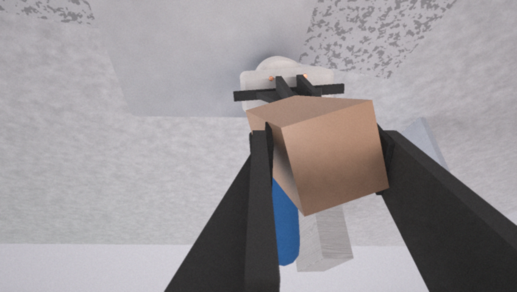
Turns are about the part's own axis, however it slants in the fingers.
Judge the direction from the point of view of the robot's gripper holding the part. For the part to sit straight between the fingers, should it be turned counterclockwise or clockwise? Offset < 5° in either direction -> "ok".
clockwise
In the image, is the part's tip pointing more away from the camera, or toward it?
away
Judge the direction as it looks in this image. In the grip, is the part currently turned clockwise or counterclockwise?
counterclockwise
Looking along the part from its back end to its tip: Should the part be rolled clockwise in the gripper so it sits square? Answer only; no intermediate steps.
yes
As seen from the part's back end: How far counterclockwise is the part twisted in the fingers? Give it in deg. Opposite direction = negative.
16
